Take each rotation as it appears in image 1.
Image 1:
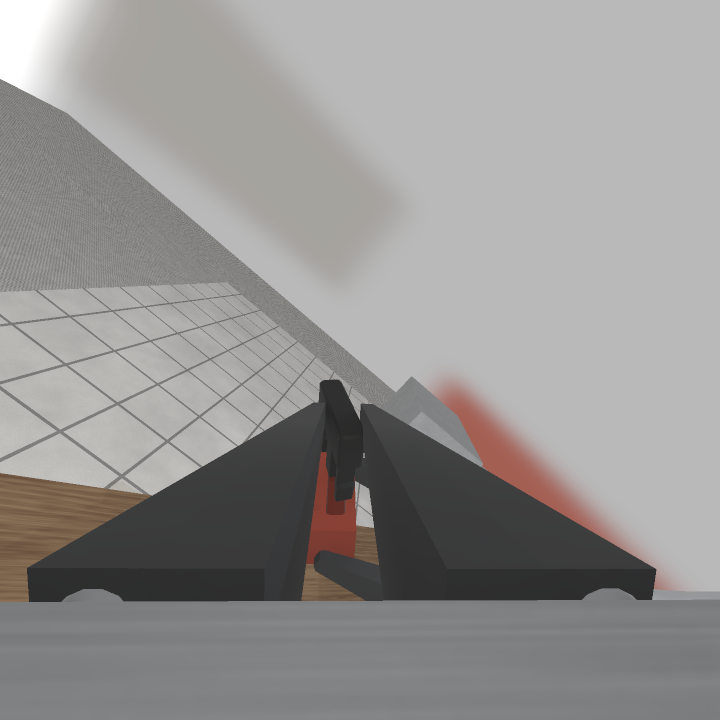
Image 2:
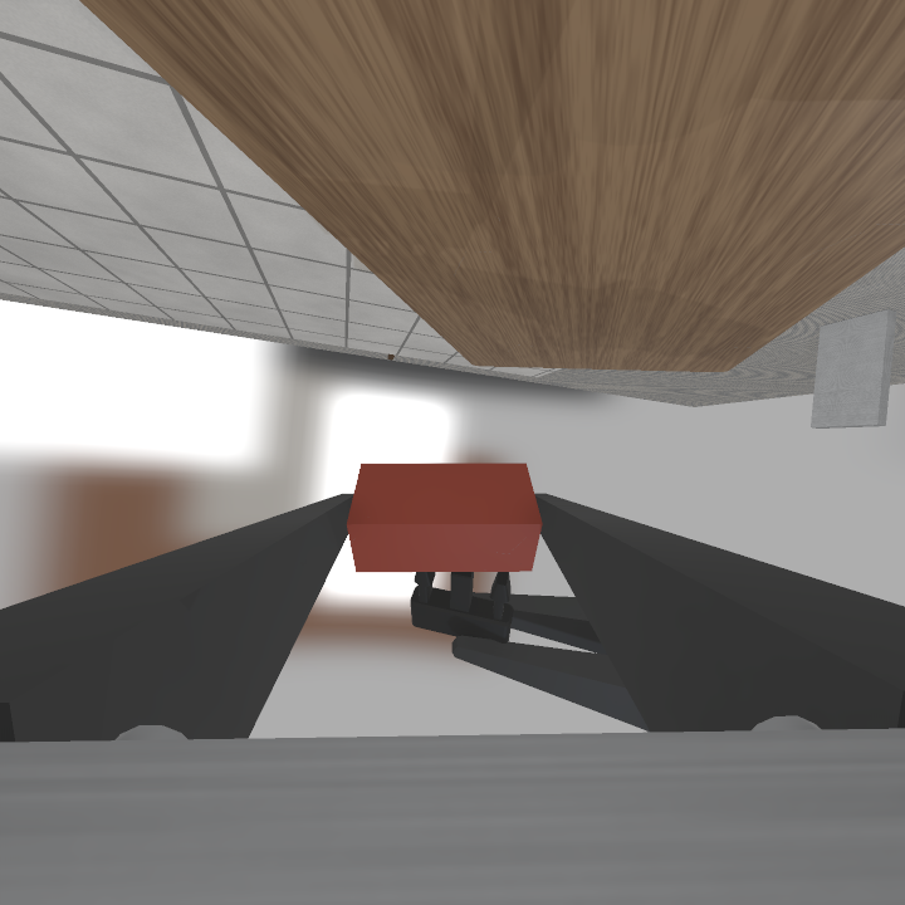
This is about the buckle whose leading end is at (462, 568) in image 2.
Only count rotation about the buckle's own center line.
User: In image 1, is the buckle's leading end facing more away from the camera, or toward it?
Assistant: Away

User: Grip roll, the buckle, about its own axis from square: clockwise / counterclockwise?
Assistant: Counterclockwise
